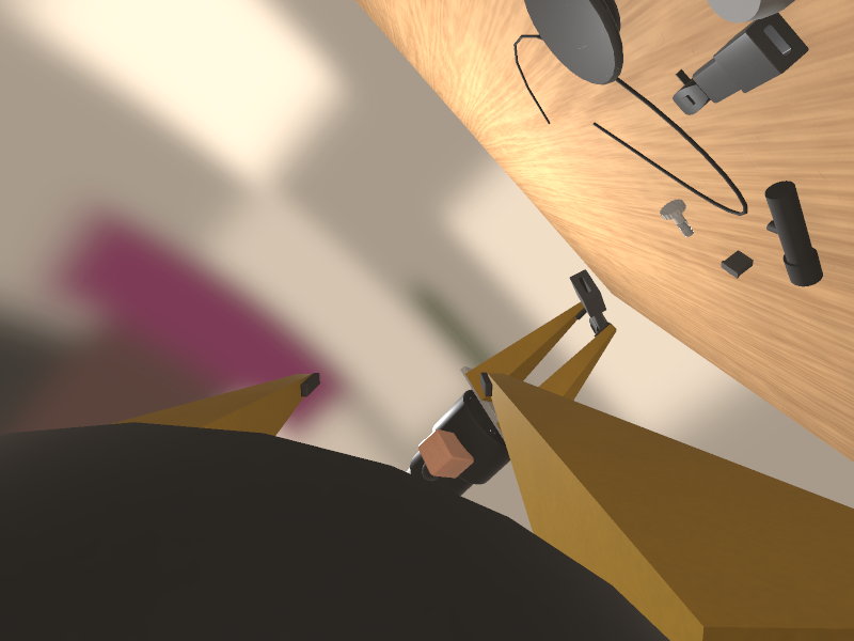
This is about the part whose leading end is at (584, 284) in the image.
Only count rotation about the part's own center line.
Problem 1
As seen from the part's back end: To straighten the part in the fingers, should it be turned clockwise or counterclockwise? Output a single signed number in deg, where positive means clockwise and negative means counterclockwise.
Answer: 13.5
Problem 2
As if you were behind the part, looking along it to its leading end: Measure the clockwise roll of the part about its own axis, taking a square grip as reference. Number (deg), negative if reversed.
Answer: -13.5
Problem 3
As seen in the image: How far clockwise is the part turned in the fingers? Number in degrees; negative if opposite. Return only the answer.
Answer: 13.5
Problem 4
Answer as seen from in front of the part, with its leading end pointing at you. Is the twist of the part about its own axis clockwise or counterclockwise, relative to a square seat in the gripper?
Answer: Clockwise
